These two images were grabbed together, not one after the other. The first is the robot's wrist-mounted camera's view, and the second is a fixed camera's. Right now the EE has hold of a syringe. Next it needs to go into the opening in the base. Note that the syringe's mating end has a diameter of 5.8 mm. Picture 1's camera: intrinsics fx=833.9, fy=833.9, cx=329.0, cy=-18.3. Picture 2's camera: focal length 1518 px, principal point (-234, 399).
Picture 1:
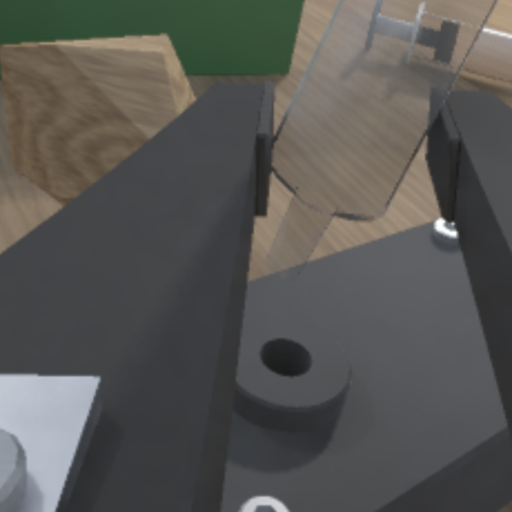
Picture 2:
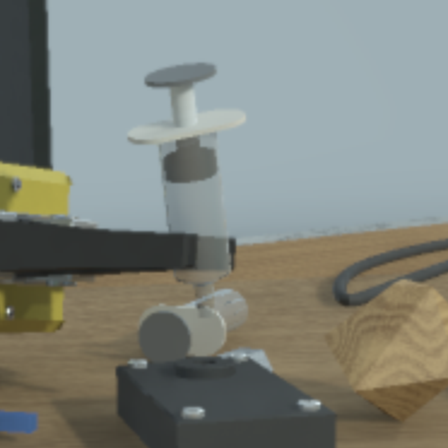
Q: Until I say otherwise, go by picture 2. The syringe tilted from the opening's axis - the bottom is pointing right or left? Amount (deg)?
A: Right, 5 degrees
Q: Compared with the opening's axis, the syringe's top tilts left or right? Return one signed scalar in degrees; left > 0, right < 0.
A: +5
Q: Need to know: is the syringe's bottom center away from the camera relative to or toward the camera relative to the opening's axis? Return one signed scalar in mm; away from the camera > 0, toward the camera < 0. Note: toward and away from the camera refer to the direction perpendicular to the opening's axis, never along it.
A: +3.1
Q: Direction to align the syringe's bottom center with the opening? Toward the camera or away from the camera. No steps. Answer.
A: Toward
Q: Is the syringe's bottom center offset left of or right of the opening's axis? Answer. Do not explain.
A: Right
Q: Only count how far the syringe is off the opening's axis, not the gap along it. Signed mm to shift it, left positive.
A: 1.0 mm
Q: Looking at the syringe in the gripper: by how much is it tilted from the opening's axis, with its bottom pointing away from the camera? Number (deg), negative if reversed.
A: +12
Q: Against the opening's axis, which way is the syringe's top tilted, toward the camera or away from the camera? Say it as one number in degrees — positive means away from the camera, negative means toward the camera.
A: -12
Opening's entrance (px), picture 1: (286, 357)
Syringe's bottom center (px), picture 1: (282, 266)
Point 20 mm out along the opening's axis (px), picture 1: (317, 226)
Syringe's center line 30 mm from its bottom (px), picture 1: (384, 66)
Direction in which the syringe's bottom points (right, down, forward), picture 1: [-0.42, 0.88, 0.23]
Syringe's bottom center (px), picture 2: (207, 315)
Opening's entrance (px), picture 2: (204, 361)
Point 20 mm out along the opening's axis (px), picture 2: (203, 296)
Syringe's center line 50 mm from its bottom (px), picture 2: (189, 155)
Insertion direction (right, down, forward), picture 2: [0.07, 0.97, 0.22]
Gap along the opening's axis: 13.6 mm
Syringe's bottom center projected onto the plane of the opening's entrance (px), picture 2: (207, 359)
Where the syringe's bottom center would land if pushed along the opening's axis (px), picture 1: (262, 355)
